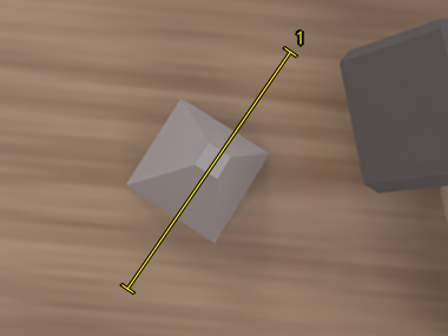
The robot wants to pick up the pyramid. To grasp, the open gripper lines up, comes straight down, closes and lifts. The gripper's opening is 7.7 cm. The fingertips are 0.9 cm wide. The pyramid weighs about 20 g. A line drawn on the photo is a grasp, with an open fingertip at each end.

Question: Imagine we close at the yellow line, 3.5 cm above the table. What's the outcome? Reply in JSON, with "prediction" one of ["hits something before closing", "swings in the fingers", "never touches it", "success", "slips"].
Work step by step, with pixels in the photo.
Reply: Open fingertips: (127, 288) and (290, 52)
Way in: clear.
The fingers overlap it by 1.5 cm from their tips.
Width at the pads: 1.4 cm
Once gripped, the pads press on it about 15° from head-on.
Weight: about 20 g
Center of mass: (201, 167), 0.2 cm horizontally from the middle of where it's gripped
The pads can hold that.
Answer: {"prediction": "success"}
